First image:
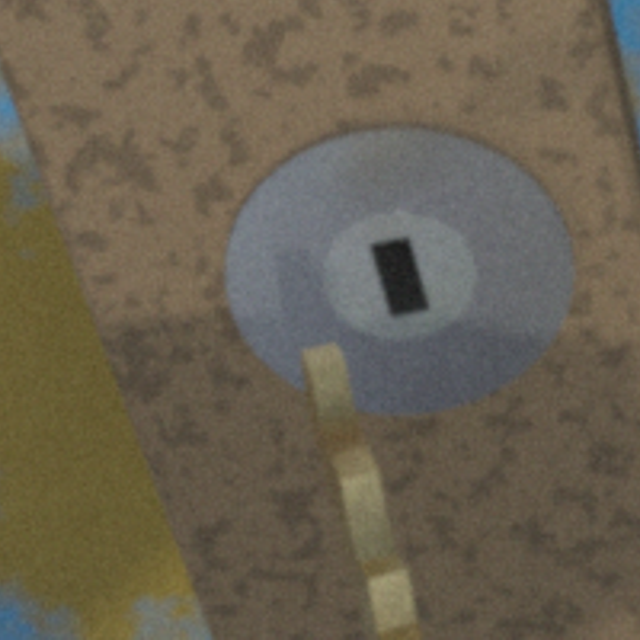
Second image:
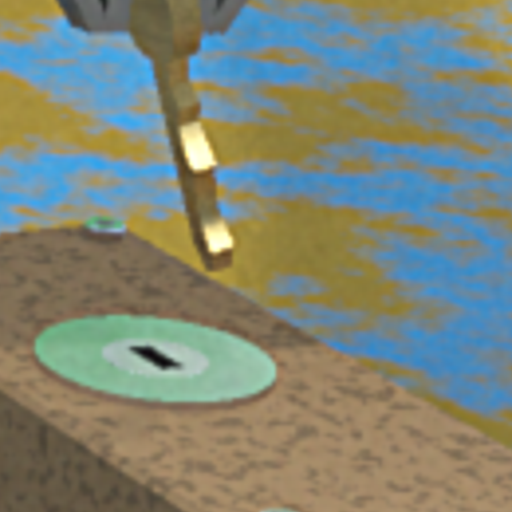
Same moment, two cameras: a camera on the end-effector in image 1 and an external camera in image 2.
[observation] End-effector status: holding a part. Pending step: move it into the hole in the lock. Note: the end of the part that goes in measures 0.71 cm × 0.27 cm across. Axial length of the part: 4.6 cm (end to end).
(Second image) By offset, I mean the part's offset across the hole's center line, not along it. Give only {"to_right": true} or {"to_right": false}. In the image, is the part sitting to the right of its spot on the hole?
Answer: {"to_right": true}
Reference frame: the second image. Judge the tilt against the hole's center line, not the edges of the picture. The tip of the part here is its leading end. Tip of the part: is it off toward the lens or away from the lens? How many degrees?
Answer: Toward the lens, 2.5°
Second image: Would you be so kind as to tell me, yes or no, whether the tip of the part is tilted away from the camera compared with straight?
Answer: No
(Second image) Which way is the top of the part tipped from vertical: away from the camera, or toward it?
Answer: away
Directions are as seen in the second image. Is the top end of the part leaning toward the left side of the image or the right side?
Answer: Left side
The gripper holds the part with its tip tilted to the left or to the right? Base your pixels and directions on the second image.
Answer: The tip is tilted to the right.
